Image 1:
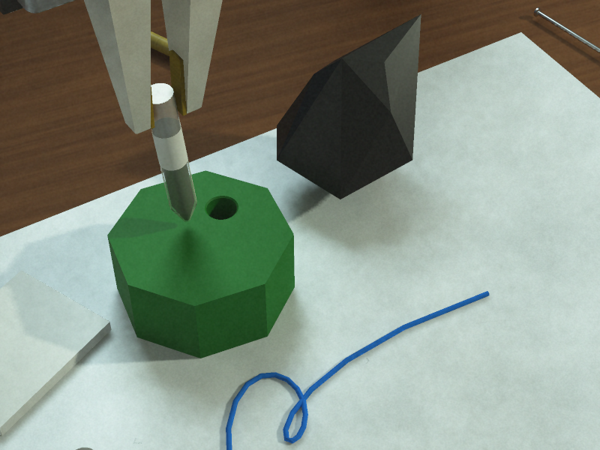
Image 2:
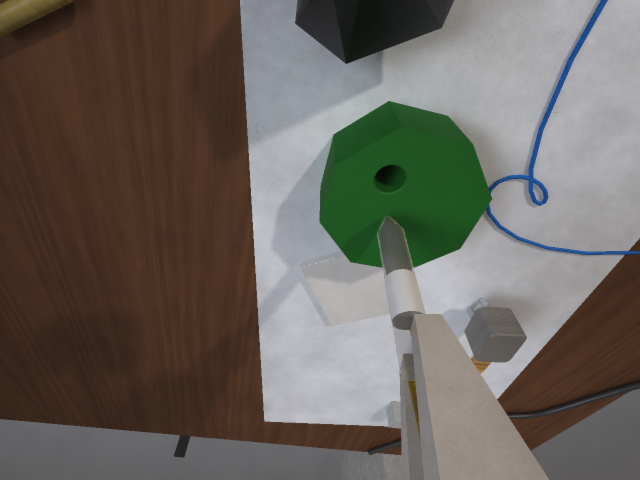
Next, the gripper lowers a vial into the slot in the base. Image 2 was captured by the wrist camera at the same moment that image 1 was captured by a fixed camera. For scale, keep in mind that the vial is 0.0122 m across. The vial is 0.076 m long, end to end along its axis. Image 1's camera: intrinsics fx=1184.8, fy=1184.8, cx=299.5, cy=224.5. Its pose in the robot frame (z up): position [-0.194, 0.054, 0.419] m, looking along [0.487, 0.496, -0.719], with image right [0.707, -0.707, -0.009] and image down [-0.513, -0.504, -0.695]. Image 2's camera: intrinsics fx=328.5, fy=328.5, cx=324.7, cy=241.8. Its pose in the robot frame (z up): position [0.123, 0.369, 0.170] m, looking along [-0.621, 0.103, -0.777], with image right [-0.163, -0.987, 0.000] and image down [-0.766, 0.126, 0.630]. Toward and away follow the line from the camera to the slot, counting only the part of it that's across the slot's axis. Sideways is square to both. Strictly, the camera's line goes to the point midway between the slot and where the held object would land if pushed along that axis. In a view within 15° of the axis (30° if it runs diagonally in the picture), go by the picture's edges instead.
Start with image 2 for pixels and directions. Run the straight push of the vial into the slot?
No. Swing the vial's tail end 5° toward the camera, pivoting on its leading end. Move the vial 6.0 mm right and 17.5 mm toward the camera. Then push it straight in.
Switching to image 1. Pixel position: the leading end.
[186, 219]
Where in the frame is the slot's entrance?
[221, 207]
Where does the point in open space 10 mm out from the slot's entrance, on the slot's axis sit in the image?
[220, 191]
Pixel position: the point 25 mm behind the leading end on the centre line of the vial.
[178, 181]
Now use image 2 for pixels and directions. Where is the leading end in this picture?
[387, 218]
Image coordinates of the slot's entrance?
[390, 180]
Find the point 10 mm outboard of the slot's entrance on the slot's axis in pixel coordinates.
[393, 191]
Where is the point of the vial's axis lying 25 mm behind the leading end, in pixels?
[395, 255]
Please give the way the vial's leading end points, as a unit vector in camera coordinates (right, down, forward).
[0.00, -0.69, 0.72]
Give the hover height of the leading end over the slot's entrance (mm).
3.7
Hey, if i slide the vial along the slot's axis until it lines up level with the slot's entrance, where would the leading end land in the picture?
[386, 213]
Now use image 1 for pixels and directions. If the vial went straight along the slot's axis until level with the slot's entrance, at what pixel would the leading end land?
[187, 225]
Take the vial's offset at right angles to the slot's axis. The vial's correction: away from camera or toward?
Away from the camera.
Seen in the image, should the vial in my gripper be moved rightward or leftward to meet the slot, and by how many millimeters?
Rightward, 16.1 mm
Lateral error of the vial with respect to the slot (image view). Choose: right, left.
Left
